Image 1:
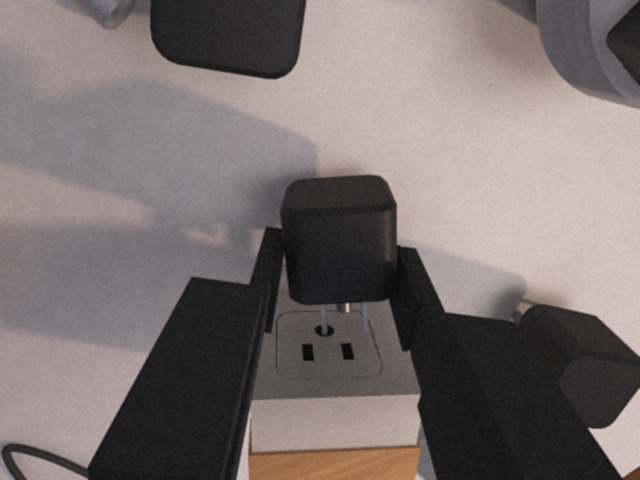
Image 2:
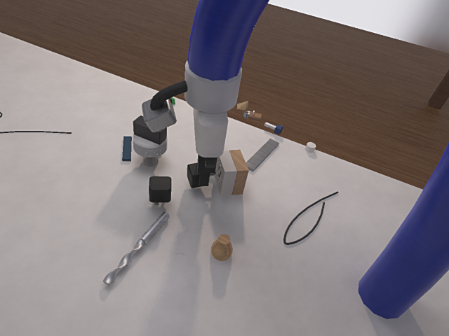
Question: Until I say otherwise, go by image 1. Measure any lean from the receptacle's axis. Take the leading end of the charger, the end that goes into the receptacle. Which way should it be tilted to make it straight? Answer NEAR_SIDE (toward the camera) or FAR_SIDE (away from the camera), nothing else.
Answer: FAR_SIDE
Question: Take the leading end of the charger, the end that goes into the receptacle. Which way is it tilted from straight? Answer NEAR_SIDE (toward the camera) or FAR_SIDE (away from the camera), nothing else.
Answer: NEAR_SIDE
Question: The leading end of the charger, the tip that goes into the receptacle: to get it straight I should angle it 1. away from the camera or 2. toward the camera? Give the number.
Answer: 1
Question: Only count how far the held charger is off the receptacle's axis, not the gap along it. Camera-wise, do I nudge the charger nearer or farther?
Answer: nearer
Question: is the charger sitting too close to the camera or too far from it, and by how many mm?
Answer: too far from the camera, 3 mm
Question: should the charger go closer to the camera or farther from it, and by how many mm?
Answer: closer to the camera, 3 mm
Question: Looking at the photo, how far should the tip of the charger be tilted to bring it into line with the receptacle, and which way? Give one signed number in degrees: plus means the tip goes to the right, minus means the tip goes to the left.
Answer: -6.3°
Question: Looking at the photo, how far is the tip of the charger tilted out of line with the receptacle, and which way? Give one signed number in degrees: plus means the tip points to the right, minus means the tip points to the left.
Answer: 6.3°
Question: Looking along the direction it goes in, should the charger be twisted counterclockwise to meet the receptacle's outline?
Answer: Yes.
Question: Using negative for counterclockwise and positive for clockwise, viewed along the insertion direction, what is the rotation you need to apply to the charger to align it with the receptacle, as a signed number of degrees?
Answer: -5.9°
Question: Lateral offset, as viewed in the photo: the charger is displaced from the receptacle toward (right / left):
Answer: Right
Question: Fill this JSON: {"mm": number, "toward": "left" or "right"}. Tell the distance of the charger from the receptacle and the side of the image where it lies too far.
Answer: {"mm": 6, "toward": "right"}
